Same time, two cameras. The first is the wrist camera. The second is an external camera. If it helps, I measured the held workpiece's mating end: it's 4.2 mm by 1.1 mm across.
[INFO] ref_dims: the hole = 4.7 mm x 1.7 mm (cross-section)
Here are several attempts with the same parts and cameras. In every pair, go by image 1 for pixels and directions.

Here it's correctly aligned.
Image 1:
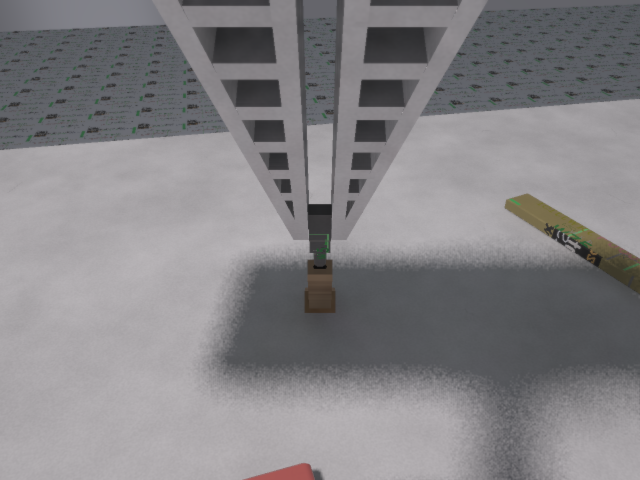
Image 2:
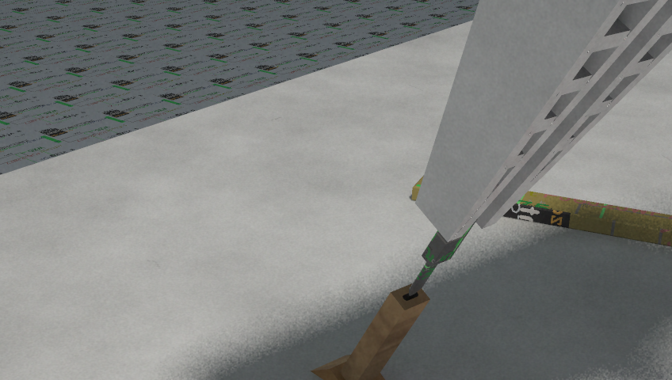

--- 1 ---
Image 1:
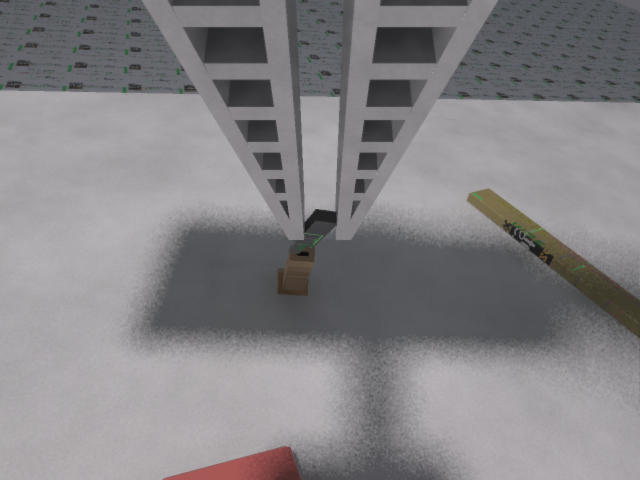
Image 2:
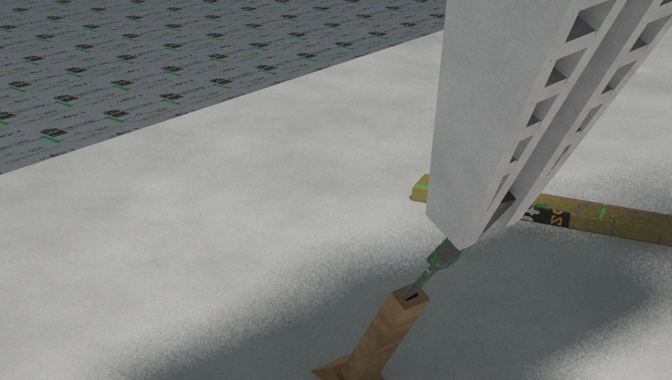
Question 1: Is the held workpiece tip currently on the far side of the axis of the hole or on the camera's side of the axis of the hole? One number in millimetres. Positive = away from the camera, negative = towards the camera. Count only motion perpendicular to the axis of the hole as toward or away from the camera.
-1.6
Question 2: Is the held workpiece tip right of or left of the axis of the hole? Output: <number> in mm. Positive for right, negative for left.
-3.4
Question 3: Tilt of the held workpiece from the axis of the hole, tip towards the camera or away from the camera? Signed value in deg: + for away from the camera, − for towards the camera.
3
